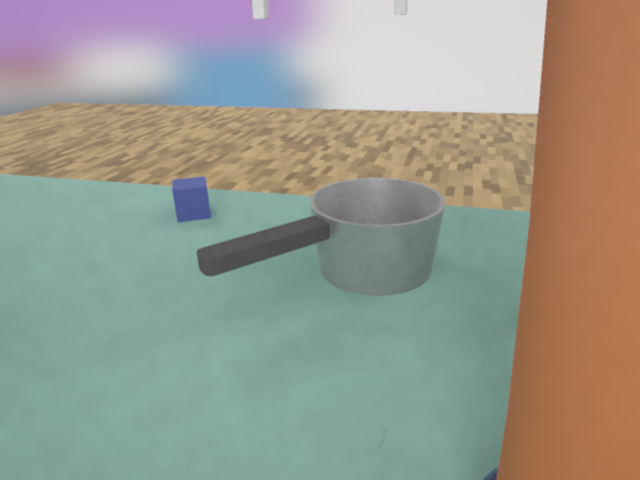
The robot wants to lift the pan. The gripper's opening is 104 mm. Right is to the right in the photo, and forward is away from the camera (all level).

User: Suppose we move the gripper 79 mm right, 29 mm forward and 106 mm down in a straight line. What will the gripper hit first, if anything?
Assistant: Nothing
